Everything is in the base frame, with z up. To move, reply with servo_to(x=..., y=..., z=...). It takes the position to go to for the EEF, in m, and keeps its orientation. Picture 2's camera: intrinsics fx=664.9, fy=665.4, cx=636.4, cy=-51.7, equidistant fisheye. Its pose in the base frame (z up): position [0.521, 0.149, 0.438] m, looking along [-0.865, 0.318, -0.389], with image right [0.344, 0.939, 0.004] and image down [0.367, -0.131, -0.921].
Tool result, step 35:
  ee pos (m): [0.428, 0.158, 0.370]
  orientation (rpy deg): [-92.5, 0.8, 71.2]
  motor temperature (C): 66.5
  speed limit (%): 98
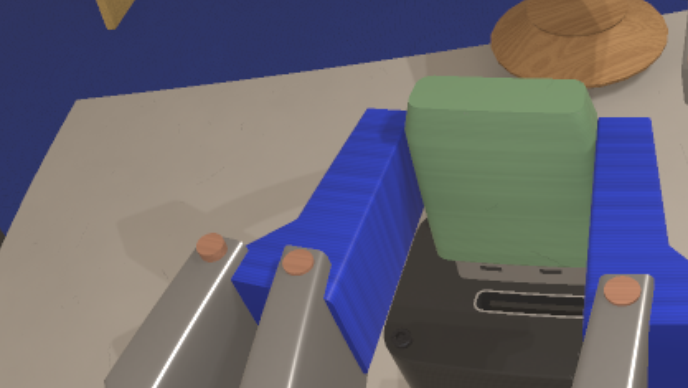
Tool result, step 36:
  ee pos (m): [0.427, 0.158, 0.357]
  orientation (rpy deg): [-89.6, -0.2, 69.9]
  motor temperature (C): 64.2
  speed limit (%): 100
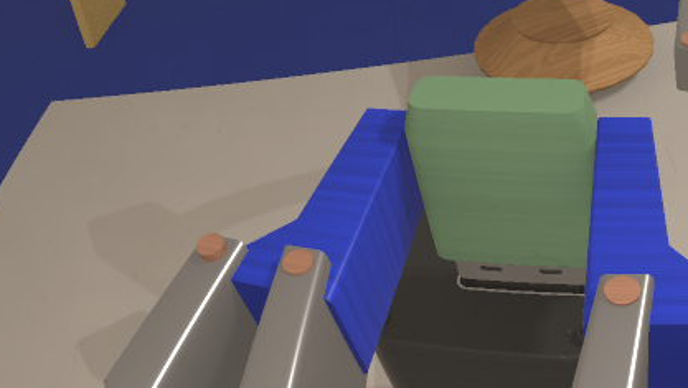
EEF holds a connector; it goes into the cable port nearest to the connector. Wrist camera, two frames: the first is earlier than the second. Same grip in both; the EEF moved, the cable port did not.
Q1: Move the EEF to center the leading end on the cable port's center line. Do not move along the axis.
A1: servo_to(x=0.427, y=0.158, z=0.357)
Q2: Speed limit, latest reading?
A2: 100%
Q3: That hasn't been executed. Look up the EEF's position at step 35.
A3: [0.428, 0.158, 0.370]
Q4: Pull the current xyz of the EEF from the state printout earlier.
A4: [0.427, 0.158, 0.357]
